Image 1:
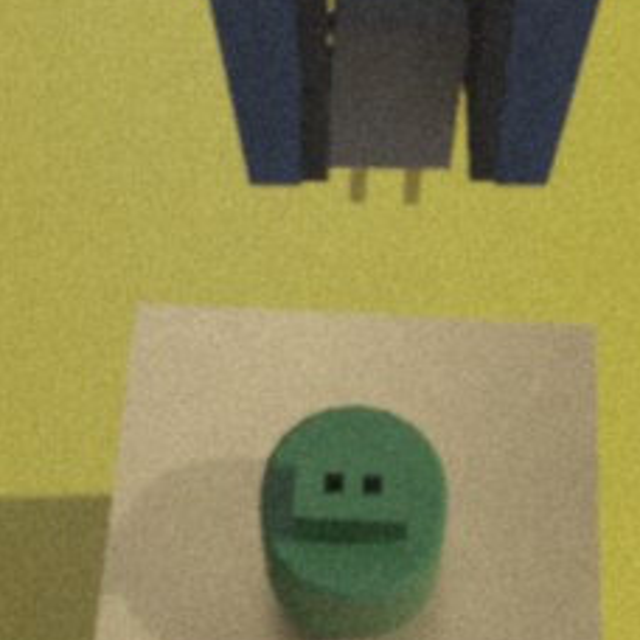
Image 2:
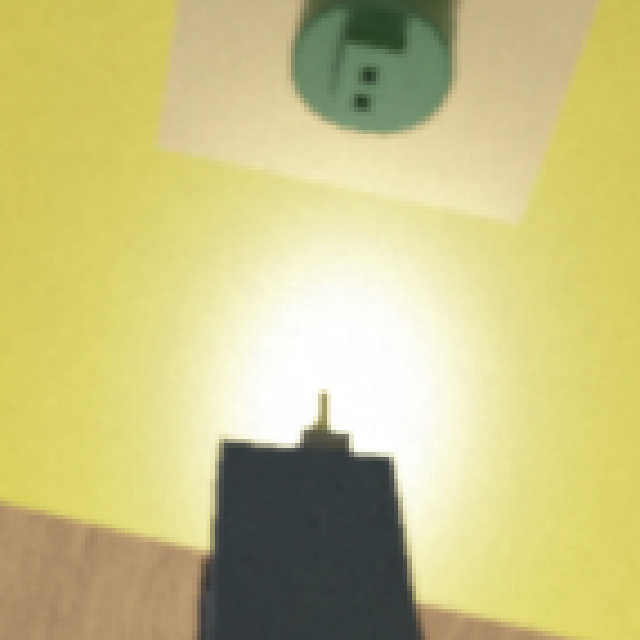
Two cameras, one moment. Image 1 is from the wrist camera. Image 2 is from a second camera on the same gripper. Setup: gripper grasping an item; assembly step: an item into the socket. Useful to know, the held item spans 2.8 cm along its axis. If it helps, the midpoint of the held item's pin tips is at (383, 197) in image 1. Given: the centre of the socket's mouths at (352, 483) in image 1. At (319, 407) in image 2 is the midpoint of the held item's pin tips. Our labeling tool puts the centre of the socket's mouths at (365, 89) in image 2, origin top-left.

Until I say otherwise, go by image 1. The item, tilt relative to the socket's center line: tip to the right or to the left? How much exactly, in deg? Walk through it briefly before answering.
Tip at (383, 197)
20 mm back along its center line: (395, 63)
If it were straight, that would be at (387, 80)
The difference has a component of 7.9 px to the right
At about 11.66 px/mm, that's 7.9 / 11.66 = 0.7 mm
Its rear end leans asin(0.7 / 20) = 2° that way, so its tip points to the left
Answer: Left, 2 degrees
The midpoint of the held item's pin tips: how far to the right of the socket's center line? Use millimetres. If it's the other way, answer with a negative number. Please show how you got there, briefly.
Tip at (383, 197), socket at (352, 483)
Gap along the axis ≈ 75.9 mm
Pushed straight in, it lands at (374, 485)
Its miss has a component of 22.6 px to the right
Scale that way ≈ 7.62 px/mm
Offset = 22.6 / 7.62 = 3.0 mm
Answer: 3.0
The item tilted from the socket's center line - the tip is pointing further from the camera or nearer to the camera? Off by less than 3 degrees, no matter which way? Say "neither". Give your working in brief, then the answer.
If it were straight, the item would be seen about 30° from end-on
It's seen about 35° from end-on
Its rear end leans 35 - 30 = 5° further from the camera, so its tip points nearer to the camera
Answer: Nearer
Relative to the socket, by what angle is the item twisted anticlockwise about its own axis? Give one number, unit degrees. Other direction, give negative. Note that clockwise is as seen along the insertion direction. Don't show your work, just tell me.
3
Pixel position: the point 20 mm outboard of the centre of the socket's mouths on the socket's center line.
(352, 423)
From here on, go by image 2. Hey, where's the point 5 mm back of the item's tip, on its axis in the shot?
(319, 438)
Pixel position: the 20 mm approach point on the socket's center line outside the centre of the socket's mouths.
(357, 150)
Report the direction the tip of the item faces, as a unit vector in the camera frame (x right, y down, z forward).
[0.05, -0.62, 0.78]
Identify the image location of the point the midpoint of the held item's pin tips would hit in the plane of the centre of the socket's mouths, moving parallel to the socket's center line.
(360, 104)
